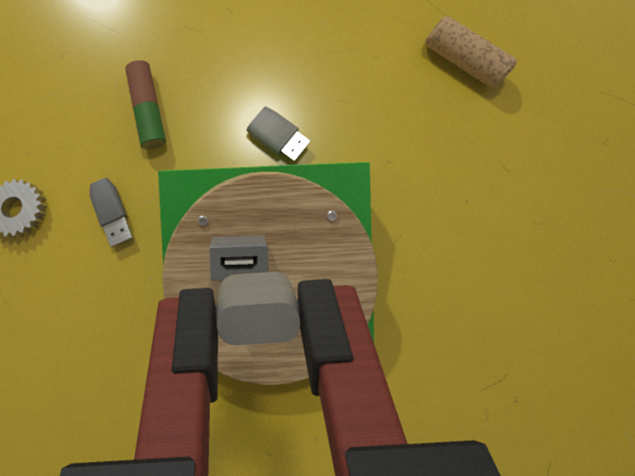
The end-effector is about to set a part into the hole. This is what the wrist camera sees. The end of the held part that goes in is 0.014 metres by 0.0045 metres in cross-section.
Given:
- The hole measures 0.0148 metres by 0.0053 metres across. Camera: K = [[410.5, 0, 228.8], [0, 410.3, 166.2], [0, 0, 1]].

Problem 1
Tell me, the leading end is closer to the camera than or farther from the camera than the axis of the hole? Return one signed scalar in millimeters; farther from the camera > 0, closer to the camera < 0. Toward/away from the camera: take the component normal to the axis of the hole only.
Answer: -7.3

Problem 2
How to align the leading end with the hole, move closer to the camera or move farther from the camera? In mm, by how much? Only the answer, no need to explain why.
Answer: farther, 7.3 mm

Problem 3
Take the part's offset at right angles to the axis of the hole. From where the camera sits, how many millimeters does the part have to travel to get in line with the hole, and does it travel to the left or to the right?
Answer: 5.0 mm, to the left

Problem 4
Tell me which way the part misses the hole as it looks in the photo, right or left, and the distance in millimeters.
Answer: Right, 5.0 millimeters

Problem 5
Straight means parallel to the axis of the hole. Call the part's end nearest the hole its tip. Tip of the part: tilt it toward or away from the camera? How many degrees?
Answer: Toward, 2°

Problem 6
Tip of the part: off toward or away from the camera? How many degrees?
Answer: Away, 2°

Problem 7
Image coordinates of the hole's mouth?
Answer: (239, 263)

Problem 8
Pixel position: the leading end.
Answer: (254, 280)

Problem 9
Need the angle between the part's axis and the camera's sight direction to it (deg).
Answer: 17 degrees

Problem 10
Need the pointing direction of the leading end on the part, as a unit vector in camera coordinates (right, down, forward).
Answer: [0.04, -0.02, 1.00]

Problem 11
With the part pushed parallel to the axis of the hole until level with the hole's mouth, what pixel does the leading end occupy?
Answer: (250, 244)

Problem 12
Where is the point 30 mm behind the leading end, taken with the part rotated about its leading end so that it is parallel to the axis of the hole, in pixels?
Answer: (259, 326)

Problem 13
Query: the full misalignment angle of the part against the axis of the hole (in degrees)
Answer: 2 degrees
